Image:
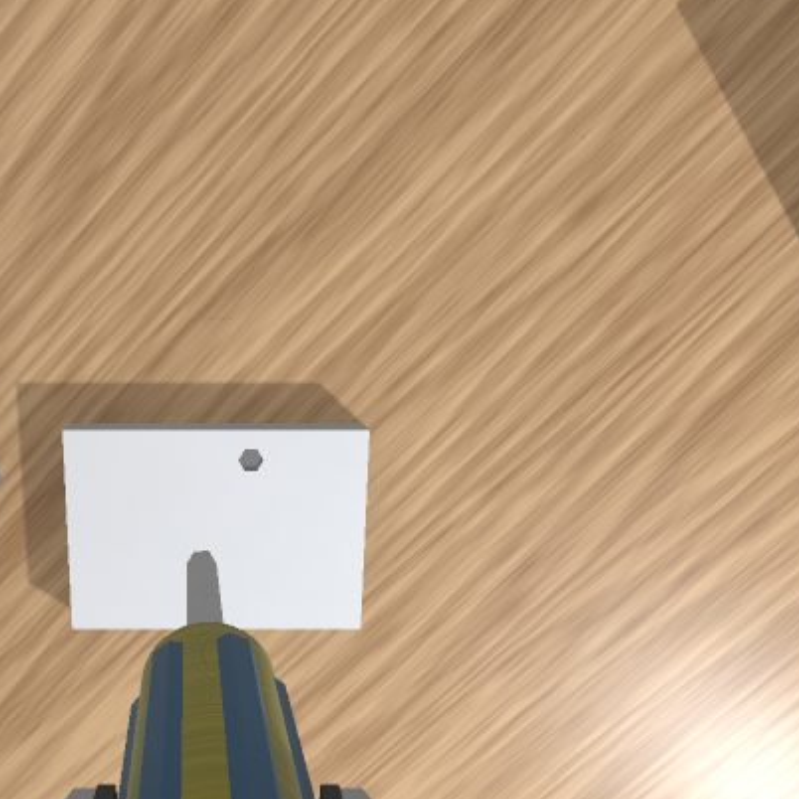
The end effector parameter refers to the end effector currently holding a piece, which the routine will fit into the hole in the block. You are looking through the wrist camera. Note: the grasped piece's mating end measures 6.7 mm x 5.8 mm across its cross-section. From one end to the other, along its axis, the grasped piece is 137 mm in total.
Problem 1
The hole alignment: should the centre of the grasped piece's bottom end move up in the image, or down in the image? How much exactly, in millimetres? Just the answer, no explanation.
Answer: Up, 10 mm
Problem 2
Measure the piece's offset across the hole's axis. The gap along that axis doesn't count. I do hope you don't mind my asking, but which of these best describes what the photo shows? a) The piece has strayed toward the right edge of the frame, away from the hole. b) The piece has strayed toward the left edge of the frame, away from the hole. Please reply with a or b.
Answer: b
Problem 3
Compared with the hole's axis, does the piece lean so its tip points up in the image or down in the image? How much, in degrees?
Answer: Down, 1°
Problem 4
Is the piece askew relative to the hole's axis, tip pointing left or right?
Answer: Left
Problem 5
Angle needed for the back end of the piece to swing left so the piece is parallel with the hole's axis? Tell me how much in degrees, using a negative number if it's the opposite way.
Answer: 2
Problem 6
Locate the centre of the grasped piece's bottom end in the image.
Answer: [201, 563]
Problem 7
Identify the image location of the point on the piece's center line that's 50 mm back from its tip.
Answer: [205, 637]
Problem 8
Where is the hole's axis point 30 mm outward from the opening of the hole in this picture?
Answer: [254, 480]
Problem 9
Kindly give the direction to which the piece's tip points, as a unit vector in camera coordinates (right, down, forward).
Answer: [-0.04, -0.27, 0.96]
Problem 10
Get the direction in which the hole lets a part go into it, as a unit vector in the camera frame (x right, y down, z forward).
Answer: [0.00, -0.29, 0.96]
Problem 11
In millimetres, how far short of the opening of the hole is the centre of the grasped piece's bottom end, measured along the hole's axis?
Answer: Can't tell exactly from nearly end-on: about 56 to 85 mm. A side view would help.
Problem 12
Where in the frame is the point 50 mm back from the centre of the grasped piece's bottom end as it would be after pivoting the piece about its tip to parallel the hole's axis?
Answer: [195, 644]
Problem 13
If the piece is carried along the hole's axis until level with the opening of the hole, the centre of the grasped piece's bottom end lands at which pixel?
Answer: [207, 491]
